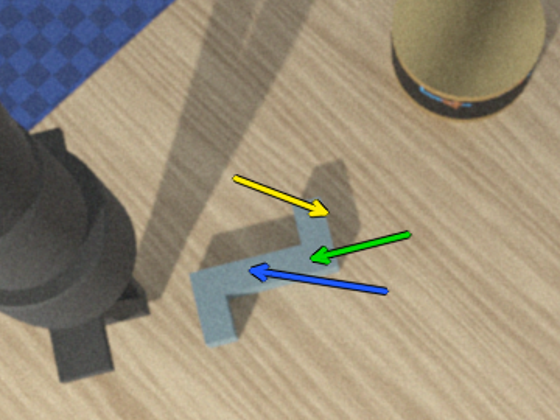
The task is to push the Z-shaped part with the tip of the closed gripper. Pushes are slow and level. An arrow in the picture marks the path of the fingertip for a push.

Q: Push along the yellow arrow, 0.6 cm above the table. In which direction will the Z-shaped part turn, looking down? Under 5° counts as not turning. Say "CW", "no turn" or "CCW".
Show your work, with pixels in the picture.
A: The push goes from (235, 178) to (325, 212).
In the picture, it goes mostly right.
The center of mass is at (265, 272).
The push's line passes above the center of mass.
Pushing right, above the center of mass, turns it clockwise.
Answer: CW
